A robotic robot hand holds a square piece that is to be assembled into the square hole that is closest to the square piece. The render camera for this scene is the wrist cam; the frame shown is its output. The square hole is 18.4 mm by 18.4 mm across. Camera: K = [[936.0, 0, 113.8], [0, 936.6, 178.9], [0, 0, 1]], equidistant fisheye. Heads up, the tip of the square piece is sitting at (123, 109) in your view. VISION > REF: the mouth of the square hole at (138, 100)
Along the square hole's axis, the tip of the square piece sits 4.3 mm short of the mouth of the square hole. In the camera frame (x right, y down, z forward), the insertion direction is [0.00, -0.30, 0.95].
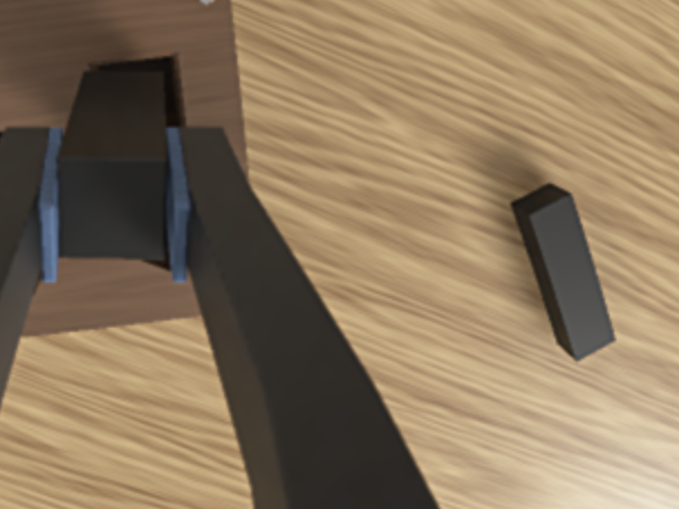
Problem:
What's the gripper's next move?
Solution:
Tilt the square piece's back end 2 degrees right, pivoting on its tip. Twist it 8 degrees counterclockwise, as seen from its back end. Move the square piece 4 mm right and 1 mm up in the image. Then slide it straight in.

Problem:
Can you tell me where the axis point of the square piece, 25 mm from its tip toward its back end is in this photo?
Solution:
(119, 142)

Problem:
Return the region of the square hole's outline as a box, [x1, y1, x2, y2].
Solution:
[93, 55, 183, 143]

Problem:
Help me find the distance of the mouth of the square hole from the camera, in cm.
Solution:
21.4 cm

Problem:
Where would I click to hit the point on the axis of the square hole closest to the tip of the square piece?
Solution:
(139, 104)

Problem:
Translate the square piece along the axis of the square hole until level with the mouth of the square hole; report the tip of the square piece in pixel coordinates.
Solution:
(123, 104)

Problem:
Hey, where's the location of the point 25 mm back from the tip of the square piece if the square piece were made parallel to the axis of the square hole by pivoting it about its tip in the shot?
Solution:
(124, 138)
